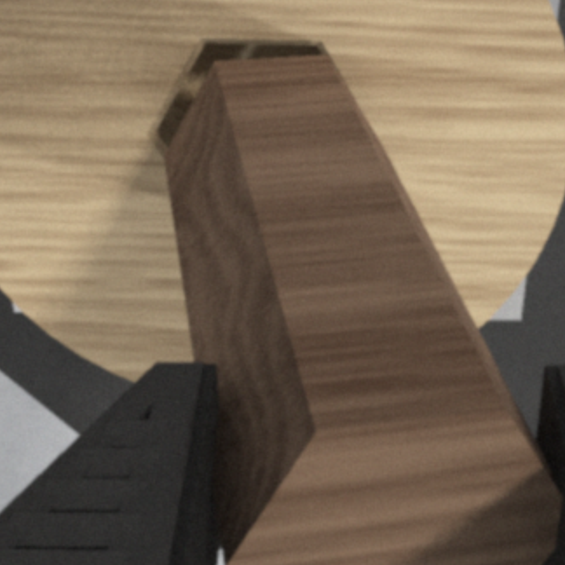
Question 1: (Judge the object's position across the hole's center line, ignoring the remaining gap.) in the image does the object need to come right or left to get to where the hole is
left
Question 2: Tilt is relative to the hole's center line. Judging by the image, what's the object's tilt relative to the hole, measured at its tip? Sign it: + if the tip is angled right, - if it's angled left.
-11°
